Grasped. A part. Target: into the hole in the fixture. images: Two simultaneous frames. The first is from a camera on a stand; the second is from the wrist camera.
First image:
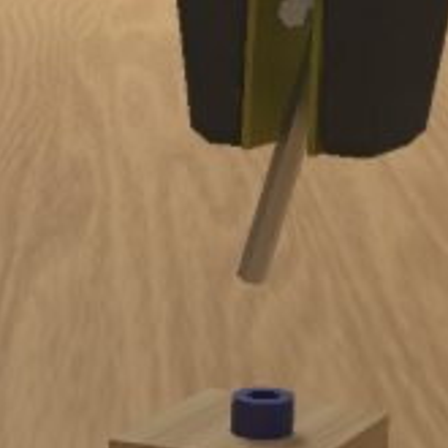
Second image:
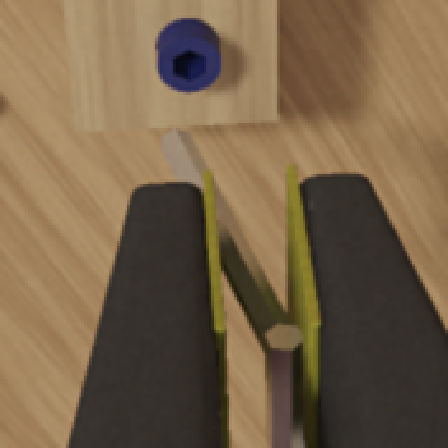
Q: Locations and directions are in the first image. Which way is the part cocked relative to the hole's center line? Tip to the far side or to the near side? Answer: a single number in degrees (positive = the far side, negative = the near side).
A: 6
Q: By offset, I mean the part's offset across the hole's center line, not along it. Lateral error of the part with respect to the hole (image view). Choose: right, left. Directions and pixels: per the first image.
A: Left
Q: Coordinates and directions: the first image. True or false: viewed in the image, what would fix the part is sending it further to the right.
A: True
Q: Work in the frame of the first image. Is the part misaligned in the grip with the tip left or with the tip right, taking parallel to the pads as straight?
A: Left
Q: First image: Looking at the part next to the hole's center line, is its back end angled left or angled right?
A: Right
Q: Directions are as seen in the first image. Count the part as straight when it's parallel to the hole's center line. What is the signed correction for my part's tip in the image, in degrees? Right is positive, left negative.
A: 14°
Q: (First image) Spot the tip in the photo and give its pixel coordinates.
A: (250, 280)
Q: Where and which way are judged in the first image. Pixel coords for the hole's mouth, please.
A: (263, 395)
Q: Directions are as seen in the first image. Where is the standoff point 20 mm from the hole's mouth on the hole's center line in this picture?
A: (272, 205)
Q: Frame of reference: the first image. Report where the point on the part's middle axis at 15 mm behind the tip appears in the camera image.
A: (291, 146)
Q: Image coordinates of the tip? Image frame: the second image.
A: (175, 140)
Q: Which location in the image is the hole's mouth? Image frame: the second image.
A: (189, 65)
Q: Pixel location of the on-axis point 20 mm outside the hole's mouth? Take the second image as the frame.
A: (197, 185)
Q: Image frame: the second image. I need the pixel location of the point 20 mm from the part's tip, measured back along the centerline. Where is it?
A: (242, 270)
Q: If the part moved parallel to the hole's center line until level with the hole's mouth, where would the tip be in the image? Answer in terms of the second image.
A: (171, 71)
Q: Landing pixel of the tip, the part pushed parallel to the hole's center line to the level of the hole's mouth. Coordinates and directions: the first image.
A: (244, 394)
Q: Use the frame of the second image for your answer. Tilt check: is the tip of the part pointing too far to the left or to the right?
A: left
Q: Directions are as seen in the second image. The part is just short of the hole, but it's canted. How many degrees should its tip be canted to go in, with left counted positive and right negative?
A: -15°
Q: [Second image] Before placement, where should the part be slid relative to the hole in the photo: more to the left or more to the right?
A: It should be slid more to the right.
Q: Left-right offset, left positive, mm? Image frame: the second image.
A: 1.9 mm
